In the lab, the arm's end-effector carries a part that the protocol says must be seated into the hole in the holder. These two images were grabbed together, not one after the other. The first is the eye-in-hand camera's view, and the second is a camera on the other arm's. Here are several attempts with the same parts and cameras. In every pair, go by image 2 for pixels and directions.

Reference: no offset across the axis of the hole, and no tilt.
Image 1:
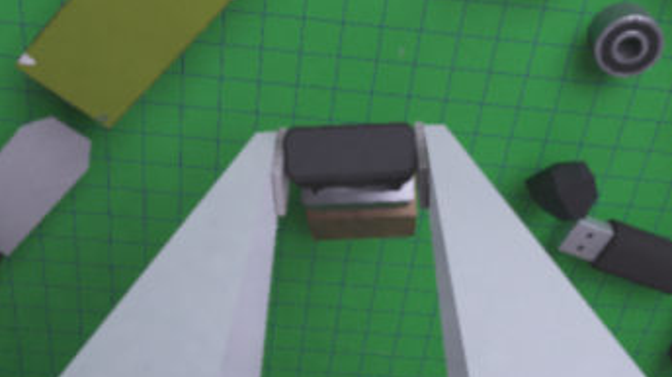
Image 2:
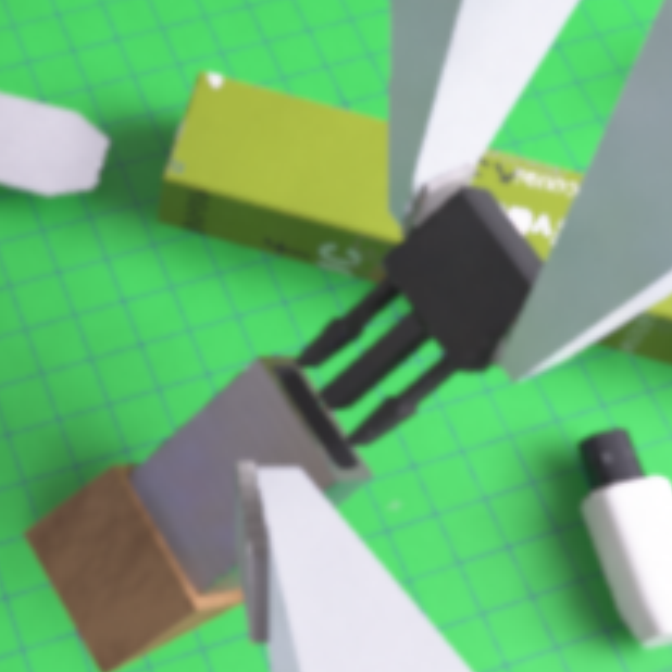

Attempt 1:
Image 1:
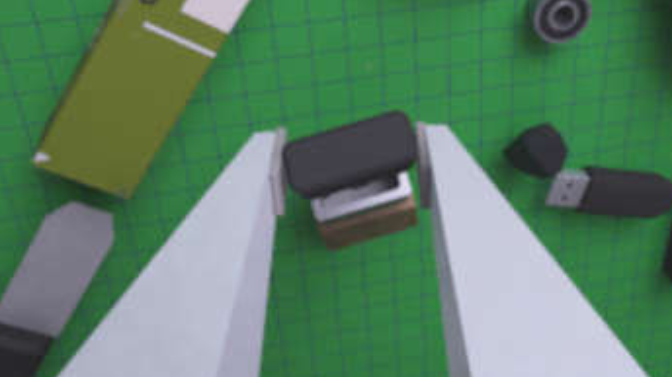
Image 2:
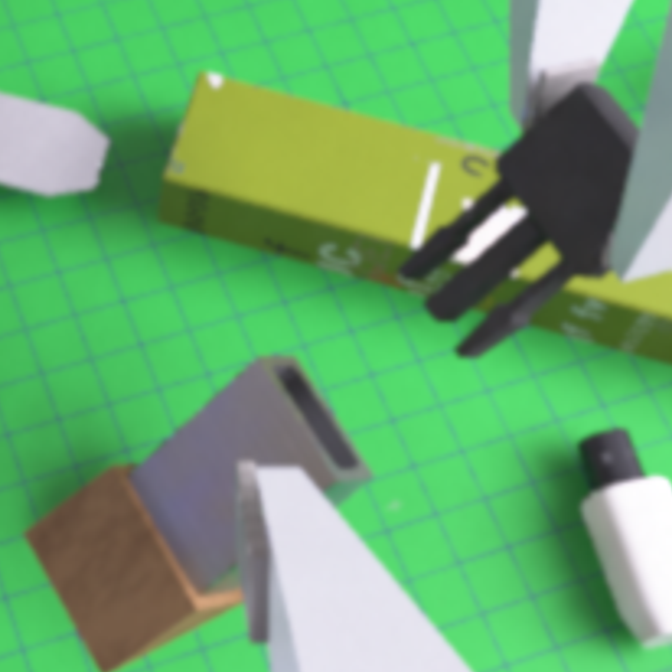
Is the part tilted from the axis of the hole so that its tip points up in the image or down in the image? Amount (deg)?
0.1° down
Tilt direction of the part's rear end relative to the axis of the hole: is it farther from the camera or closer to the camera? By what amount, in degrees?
0.0°
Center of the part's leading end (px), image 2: (437, 314)
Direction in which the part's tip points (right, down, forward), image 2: [-0.63, 0.62, 0.46]
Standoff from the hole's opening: 29 mm

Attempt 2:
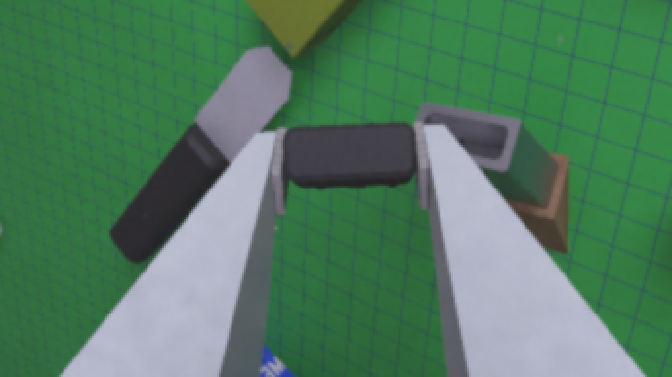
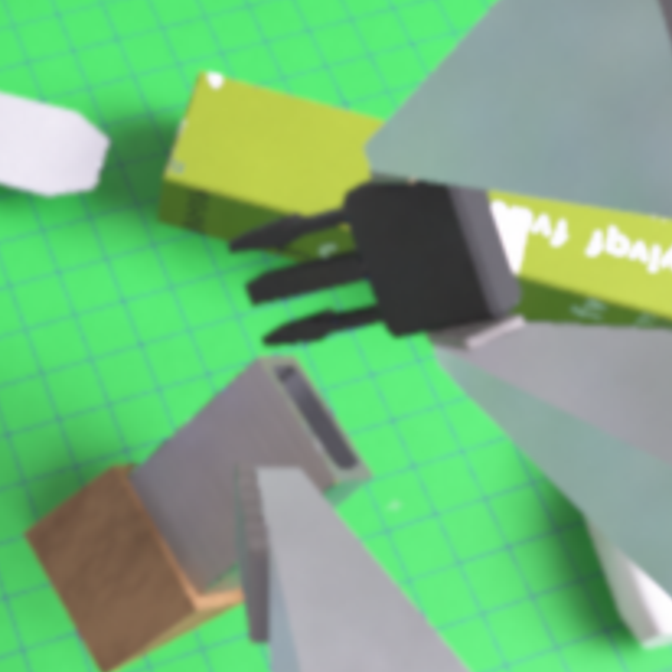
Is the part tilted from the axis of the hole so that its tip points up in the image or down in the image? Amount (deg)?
24.9° up
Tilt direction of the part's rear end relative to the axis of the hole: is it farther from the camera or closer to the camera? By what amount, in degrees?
14.0° closer
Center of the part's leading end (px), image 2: (256, 289)
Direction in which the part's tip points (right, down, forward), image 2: [-0.75, 0.18, 0.64]
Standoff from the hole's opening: 12 mm

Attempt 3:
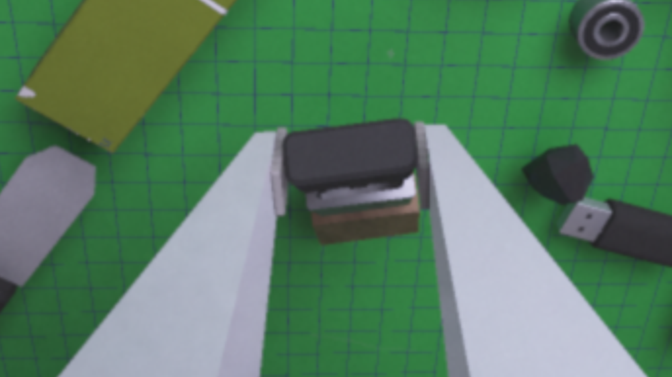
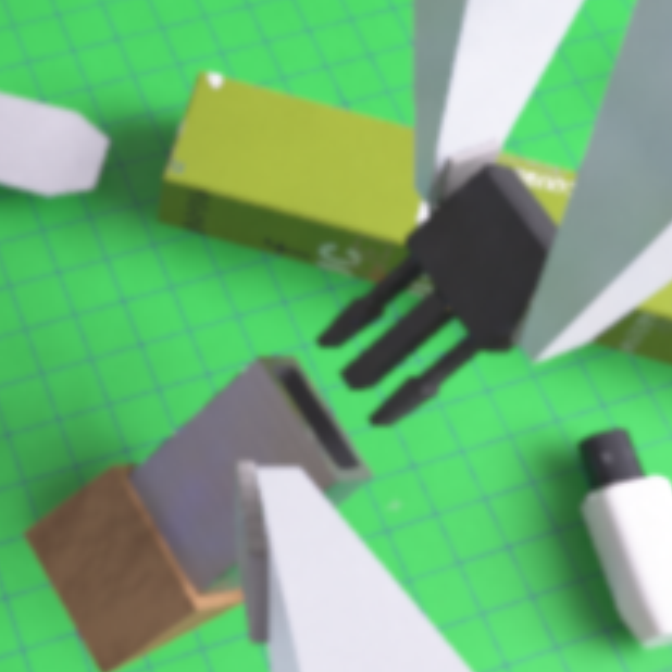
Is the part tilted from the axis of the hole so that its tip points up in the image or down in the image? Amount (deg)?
0.2° up
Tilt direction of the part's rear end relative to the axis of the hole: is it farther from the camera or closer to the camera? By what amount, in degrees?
0.4° closer
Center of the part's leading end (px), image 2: (352, 382)
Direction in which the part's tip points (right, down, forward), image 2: [-0.63, 0.62, 0.47]
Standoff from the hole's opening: 9 mm

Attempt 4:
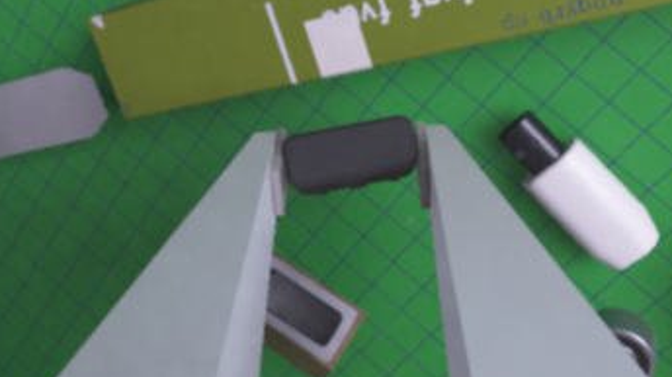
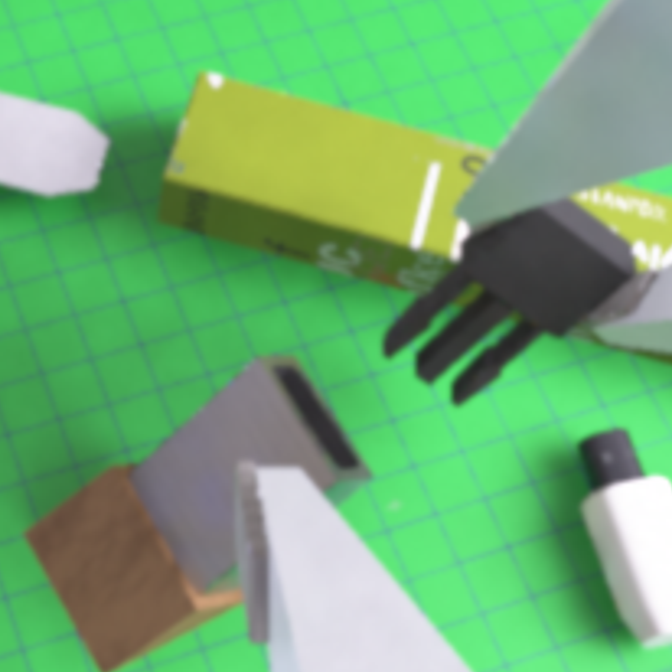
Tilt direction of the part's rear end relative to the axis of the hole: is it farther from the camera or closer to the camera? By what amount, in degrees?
5.8° closer
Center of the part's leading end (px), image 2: (420, 370)
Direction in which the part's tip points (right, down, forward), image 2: [-0.57, 0.62, 0.55]
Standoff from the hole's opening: 7 mm

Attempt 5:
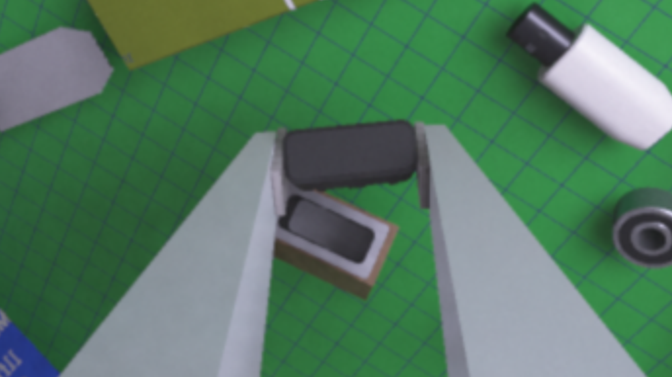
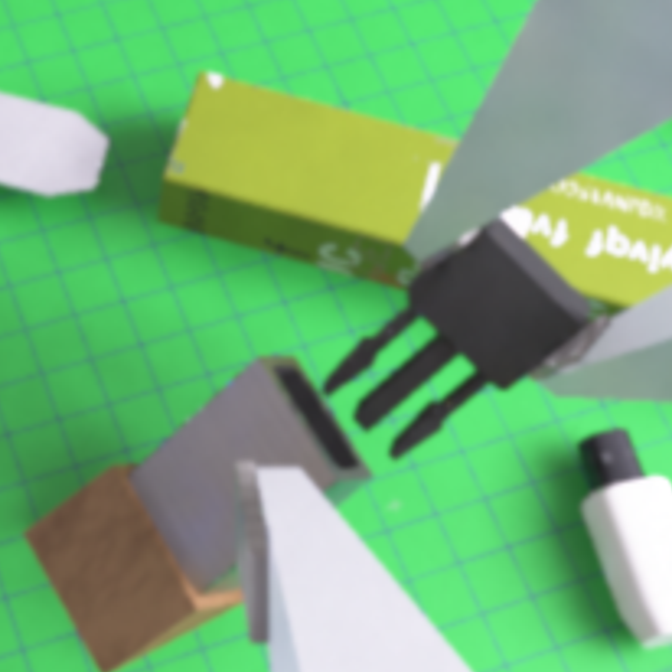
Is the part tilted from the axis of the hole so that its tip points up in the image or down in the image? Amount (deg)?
0.0°
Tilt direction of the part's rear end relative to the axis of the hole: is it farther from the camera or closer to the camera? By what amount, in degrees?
0.0°
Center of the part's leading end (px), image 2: (360, 418)
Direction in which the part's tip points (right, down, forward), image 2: [-0.63, 0.62, 0.46]
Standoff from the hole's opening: 0 mm
